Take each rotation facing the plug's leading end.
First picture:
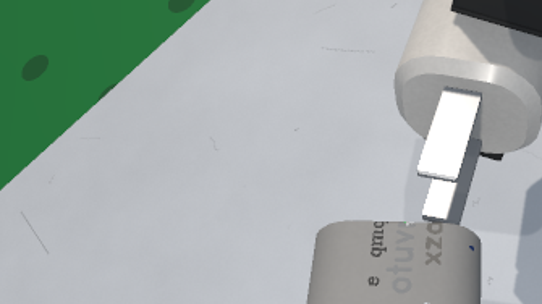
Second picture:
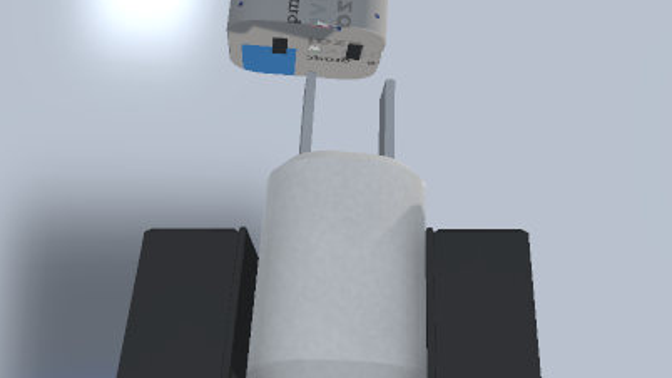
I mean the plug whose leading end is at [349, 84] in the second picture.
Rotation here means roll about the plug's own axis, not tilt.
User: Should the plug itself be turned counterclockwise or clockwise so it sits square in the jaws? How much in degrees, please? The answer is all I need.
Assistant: clockwise, 10.7°
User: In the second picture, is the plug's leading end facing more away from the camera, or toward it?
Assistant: away
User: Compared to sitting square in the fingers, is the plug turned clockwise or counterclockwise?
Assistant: counterclockwise
